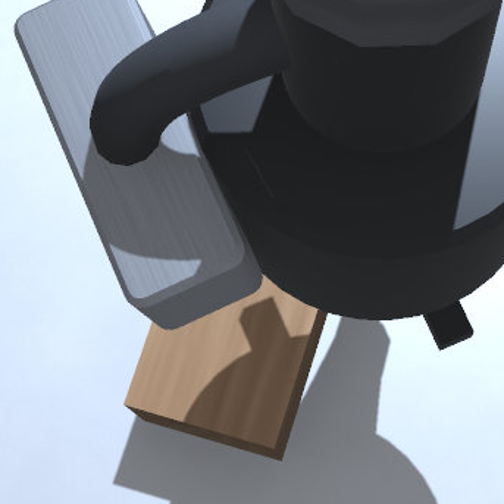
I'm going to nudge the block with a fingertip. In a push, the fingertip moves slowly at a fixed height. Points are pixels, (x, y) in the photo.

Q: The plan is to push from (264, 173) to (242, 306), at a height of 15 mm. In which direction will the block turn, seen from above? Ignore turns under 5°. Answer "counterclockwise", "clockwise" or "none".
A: none
